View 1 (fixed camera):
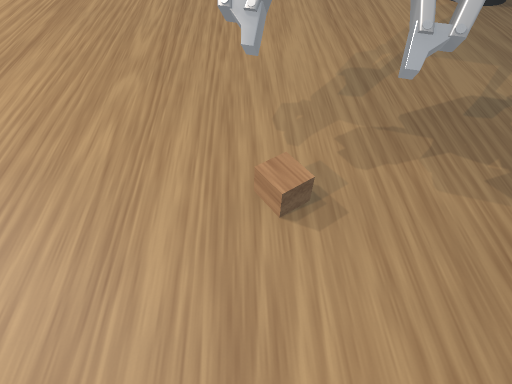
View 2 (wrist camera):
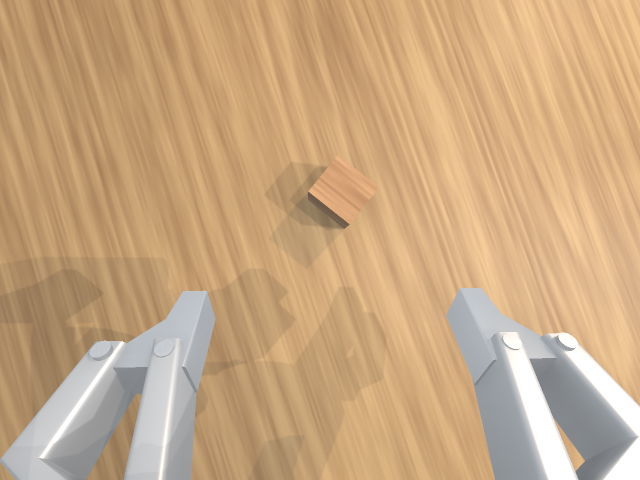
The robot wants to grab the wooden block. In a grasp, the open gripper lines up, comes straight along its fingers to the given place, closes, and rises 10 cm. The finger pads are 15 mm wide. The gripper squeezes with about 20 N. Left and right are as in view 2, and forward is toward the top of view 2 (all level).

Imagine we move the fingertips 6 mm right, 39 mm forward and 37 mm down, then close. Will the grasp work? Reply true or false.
false

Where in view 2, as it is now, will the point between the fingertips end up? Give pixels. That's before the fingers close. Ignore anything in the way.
[339, 205]

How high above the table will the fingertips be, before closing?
23 mm

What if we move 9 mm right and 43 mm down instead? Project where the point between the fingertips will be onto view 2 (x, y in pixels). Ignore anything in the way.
[343, 290]

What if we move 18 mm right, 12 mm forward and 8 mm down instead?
[383, 267]

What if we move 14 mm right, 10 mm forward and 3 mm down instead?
[373, 274]

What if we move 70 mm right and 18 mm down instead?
[508, 296]

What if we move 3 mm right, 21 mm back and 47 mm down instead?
[330, 335]
